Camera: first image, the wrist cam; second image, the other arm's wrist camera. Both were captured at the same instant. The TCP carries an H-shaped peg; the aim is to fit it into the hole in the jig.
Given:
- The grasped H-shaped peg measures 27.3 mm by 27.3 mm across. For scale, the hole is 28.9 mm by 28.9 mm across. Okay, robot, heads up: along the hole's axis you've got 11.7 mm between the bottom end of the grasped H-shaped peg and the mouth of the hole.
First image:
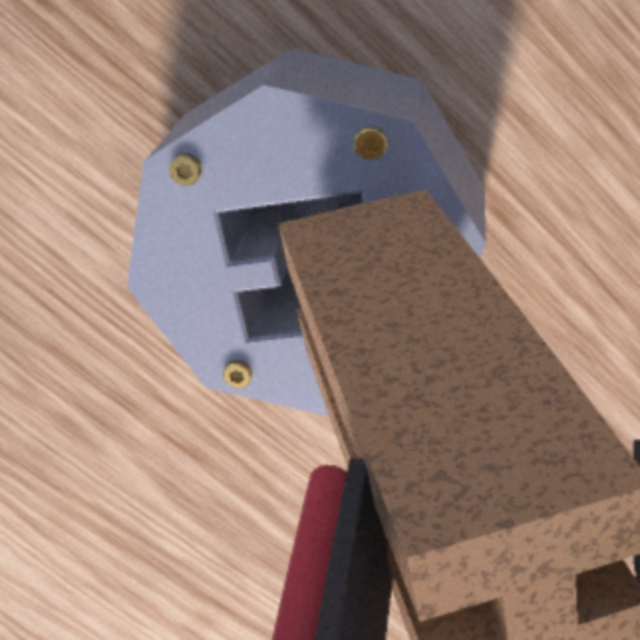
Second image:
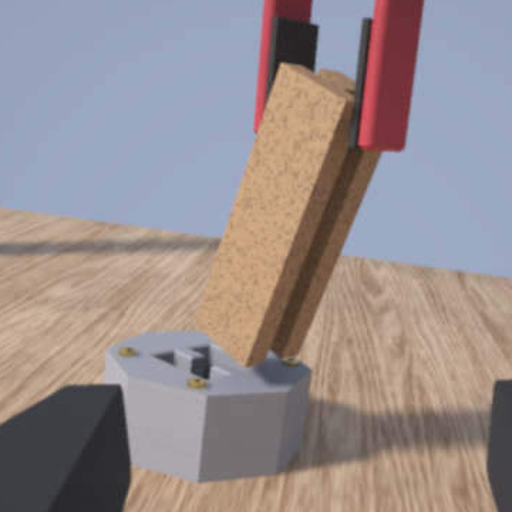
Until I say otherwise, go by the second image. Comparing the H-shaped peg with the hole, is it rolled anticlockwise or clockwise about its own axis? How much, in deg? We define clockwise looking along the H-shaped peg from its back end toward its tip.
0°

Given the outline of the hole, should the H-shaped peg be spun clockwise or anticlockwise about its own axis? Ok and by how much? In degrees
0°

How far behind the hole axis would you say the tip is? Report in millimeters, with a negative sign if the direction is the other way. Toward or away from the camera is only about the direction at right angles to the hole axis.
-8

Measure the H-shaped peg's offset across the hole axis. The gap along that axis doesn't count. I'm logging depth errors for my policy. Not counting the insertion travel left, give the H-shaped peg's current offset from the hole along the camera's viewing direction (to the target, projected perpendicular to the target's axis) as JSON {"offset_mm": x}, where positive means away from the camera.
{"offset_mm": -8}

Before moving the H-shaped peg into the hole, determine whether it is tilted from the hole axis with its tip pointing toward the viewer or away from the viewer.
Away

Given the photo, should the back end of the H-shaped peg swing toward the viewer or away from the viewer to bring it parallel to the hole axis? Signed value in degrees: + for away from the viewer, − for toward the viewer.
13

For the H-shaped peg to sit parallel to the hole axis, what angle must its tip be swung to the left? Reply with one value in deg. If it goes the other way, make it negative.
-12

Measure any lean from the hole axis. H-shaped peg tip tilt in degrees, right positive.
-12

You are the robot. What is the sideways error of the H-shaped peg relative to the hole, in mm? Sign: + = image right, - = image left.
+13 mm

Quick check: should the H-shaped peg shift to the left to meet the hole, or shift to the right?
It should shift to the left.

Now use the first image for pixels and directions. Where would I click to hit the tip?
[364, 272]

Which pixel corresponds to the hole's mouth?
[301, 269]

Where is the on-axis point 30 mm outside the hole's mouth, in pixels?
[275, 344]

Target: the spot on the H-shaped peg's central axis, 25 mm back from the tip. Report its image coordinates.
[395, 333]

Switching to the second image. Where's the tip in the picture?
[246, 339]

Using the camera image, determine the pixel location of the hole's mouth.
[208, 360]

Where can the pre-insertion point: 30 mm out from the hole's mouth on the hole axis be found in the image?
[216, 279]

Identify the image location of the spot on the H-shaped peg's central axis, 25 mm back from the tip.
[269, 278]

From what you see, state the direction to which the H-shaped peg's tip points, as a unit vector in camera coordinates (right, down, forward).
[-0.34, 0.82, 0.46]

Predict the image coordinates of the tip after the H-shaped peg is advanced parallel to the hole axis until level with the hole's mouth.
[243, 370]

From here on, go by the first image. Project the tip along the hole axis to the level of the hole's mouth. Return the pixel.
[370, 246]

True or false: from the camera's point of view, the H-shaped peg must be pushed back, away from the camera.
True

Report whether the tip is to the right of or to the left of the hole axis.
Right

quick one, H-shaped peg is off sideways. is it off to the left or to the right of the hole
to the right
